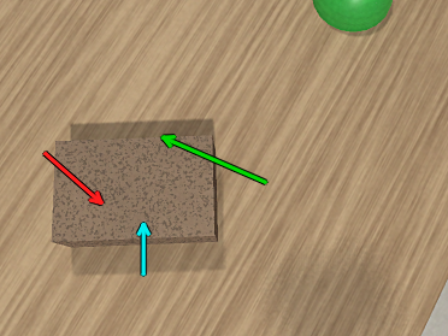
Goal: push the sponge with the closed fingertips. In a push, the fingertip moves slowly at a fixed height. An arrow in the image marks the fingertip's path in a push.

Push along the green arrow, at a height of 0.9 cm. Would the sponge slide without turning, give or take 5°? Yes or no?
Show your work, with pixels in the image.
The push goes from [265, 182] to [163, 137].
In the image, it goes mostly left.
The center of mass is at [139, 193].
The push's line passes above the center of mass.
Pushing left, above the center of mass, turns it counterclockwise.
Answer: No
